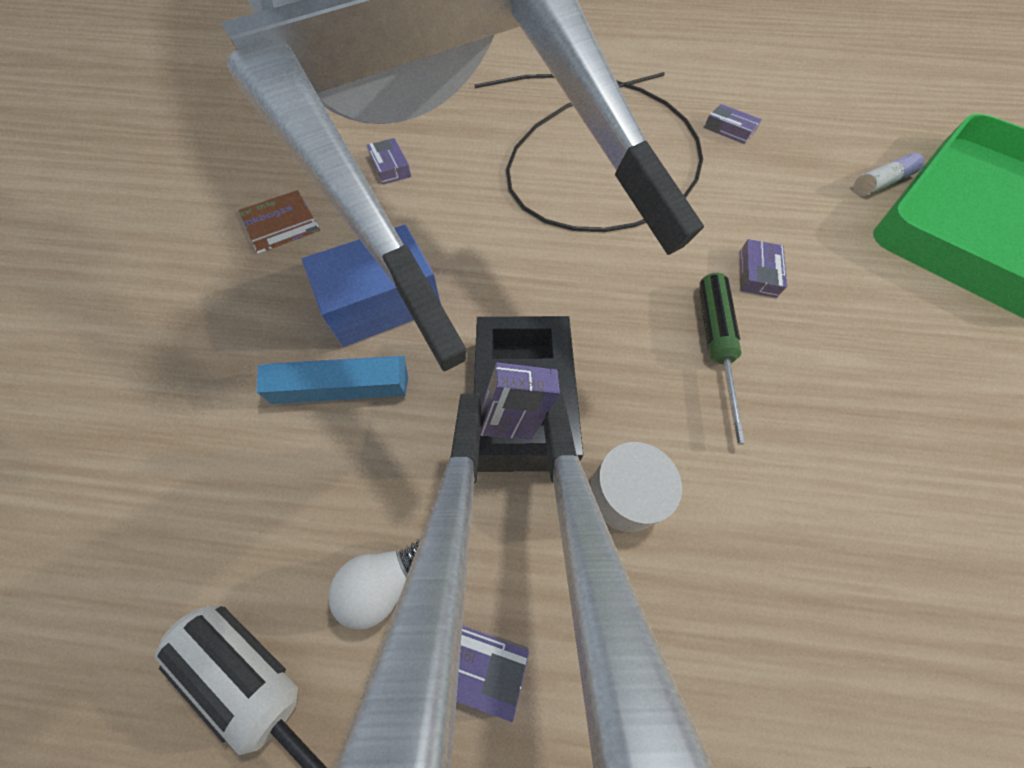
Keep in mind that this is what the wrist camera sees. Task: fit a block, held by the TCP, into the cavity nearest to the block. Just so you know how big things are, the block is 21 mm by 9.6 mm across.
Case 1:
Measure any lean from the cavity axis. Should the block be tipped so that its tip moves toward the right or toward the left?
Its tip should move toward the right.
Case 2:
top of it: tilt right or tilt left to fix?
left
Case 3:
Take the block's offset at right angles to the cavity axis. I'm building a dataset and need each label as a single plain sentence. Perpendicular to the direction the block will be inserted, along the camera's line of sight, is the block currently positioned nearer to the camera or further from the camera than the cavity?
It is positioned nearer to the camera.
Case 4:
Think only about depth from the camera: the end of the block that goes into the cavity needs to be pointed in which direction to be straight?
Away from the camera
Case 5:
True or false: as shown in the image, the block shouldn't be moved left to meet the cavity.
True
